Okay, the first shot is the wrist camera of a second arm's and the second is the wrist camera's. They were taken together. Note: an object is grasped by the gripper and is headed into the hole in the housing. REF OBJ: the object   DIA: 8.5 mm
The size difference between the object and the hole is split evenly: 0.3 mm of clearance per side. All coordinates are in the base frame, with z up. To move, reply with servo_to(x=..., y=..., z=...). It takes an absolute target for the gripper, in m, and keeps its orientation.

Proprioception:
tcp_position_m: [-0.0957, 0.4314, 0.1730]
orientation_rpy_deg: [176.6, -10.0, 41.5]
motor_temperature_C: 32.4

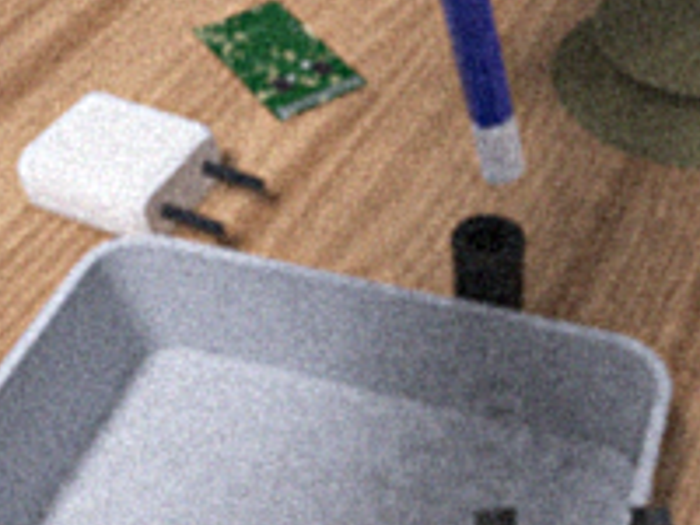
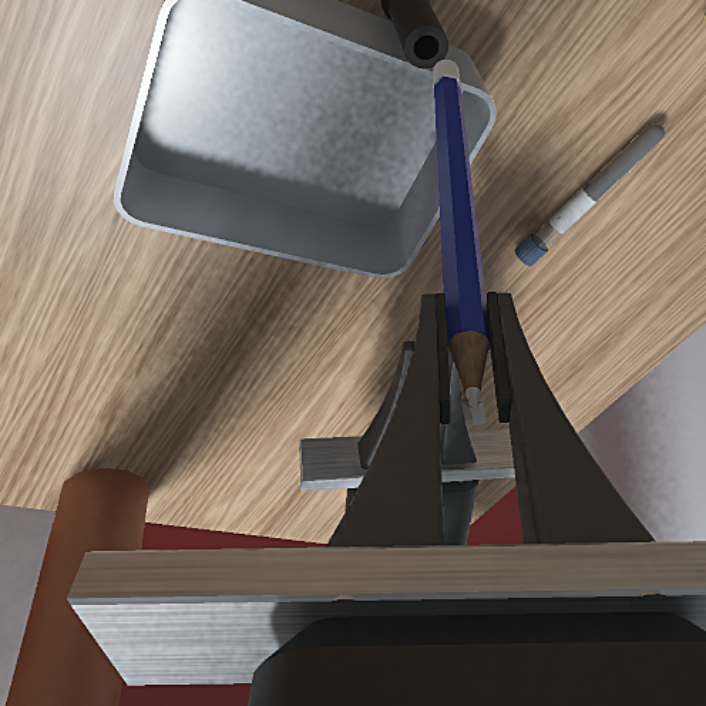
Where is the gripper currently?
[-0.0957, 0.4314, 0.1730]
